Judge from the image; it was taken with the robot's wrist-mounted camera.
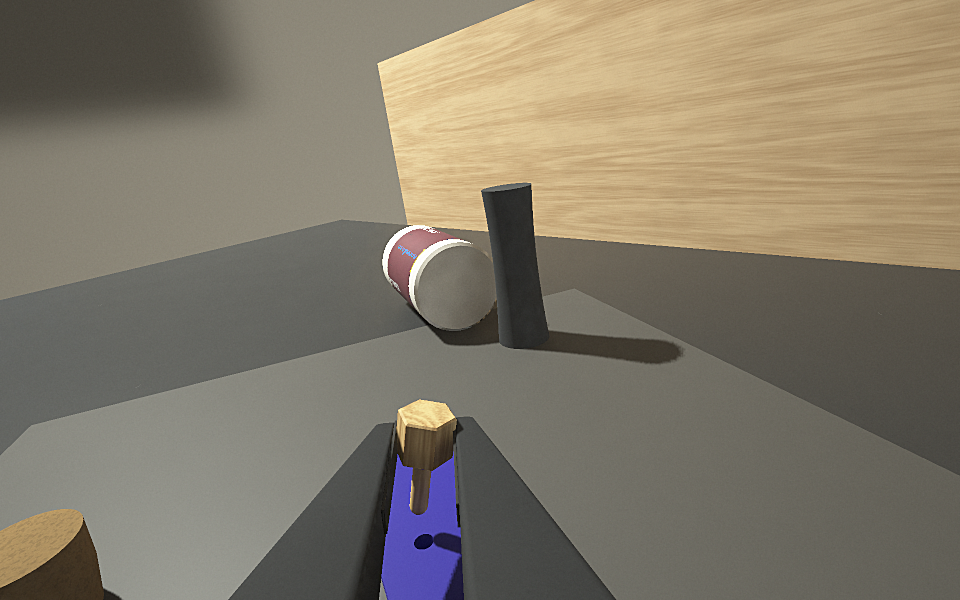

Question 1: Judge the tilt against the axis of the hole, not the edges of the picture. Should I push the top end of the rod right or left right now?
Left
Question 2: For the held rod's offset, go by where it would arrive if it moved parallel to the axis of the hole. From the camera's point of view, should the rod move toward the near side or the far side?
Toward the near side.
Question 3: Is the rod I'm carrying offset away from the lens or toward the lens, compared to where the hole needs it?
It's offset away from the lens.
